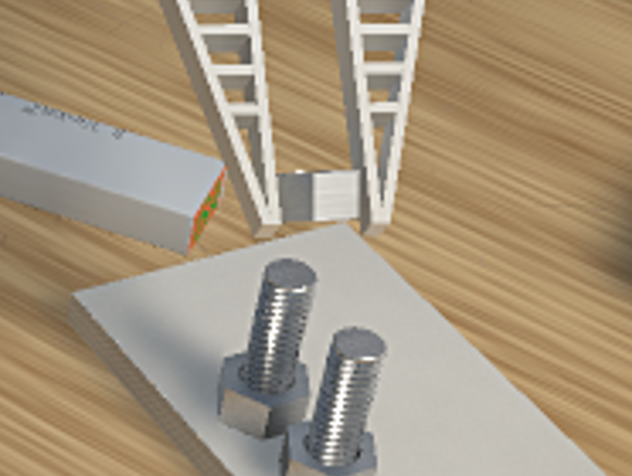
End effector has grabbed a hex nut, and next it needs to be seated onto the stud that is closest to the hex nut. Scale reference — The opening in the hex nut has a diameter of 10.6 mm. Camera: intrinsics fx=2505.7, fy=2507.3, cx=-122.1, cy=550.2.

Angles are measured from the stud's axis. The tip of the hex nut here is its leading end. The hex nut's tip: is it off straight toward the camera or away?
Toward, by 31°.
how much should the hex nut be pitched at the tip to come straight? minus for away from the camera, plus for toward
-31°
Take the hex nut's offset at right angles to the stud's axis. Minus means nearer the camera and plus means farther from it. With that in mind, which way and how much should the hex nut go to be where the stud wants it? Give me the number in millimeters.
+2.5 mm
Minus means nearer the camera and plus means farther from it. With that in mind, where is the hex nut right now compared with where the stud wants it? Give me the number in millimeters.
-2.5 mm
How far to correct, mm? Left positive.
1.4 mm
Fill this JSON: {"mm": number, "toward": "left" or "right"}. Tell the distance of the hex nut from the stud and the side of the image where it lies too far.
{"mm": 1.4, "toward": "right"}
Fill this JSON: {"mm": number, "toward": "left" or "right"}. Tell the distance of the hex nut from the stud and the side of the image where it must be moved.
{"mm": 1.4, "toward": "left"}
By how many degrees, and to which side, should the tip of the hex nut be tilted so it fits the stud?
15° to the left
